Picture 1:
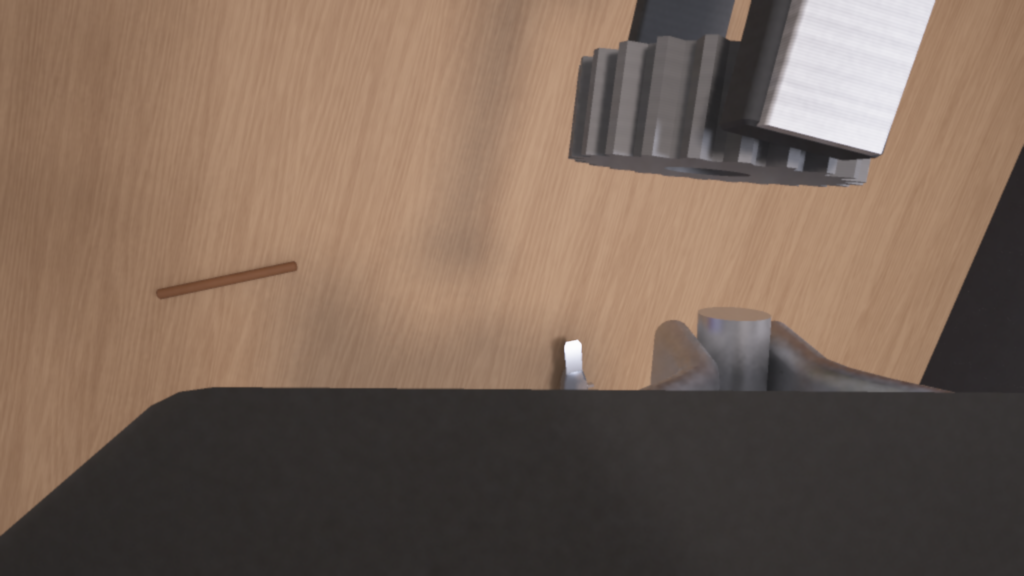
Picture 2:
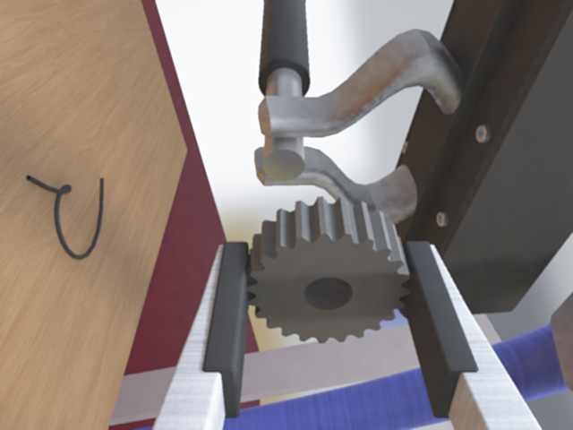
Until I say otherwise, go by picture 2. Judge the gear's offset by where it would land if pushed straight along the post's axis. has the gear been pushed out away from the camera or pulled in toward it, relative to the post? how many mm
pushed out away from the camera, 12.1 mm
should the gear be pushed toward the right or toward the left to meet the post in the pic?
toward the left
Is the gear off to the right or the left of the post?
It's off to the right.
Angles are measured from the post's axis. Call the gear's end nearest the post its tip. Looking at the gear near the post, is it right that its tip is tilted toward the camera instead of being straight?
No
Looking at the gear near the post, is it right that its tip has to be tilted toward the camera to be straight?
Yes
